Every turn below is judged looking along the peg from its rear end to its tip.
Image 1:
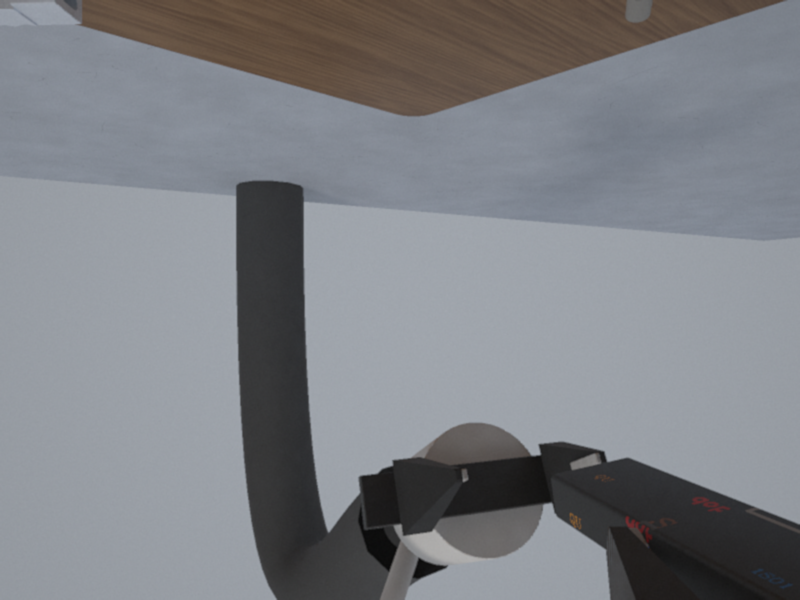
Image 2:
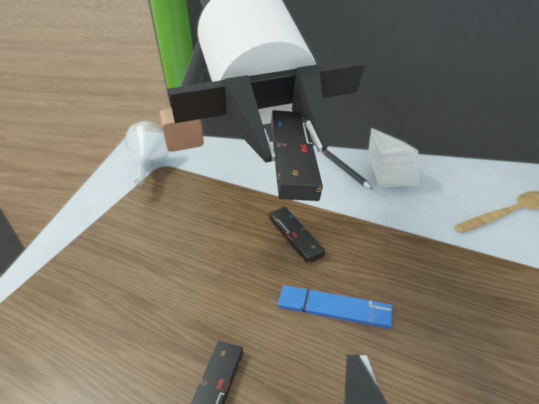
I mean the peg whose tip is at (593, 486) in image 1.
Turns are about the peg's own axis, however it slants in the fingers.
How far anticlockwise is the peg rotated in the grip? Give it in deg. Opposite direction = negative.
8.3
